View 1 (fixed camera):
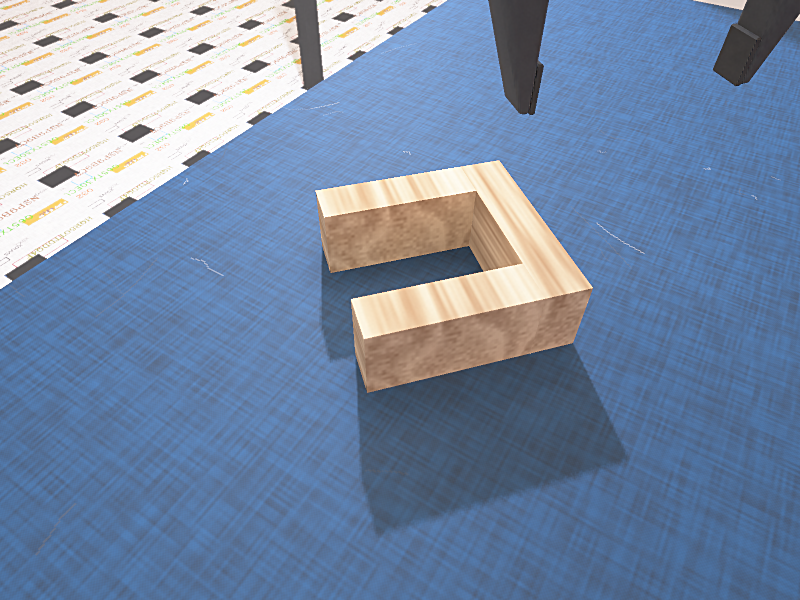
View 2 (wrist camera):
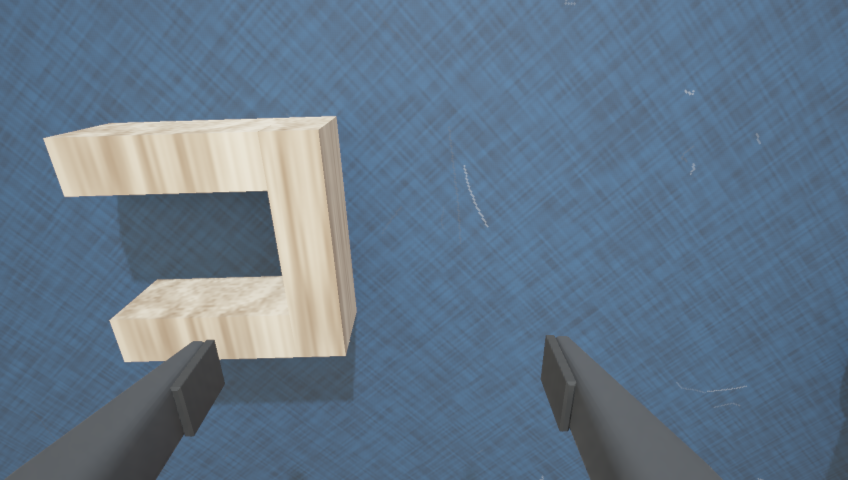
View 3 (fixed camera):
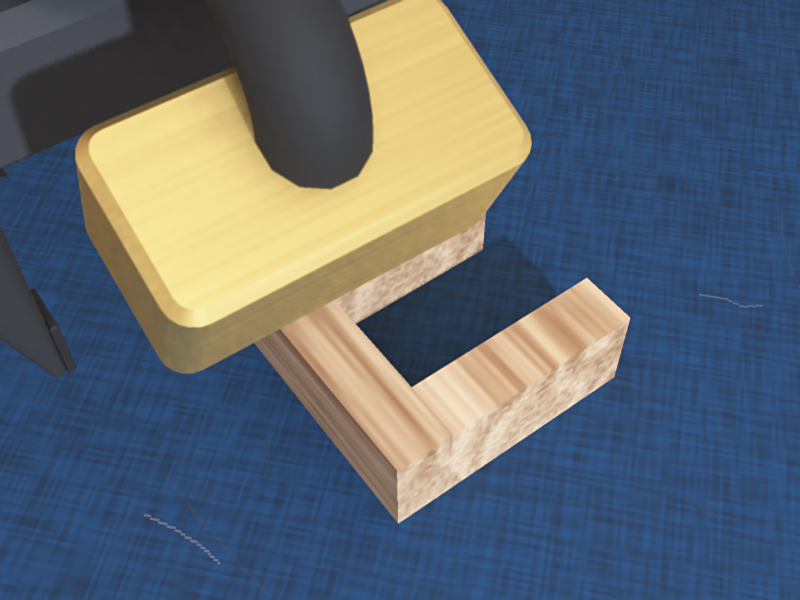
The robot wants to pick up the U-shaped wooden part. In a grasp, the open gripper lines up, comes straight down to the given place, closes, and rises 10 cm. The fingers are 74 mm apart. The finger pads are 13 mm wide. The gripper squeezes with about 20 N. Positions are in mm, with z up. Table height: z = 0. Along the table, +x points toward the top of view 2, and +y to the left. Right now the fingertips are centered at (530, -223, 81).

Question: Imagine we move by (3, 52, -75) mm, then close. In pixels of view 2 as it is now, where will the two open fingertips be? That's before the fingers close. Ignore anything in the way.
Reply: (164, 230) and (357, 228)

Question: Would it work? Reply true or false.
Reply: true
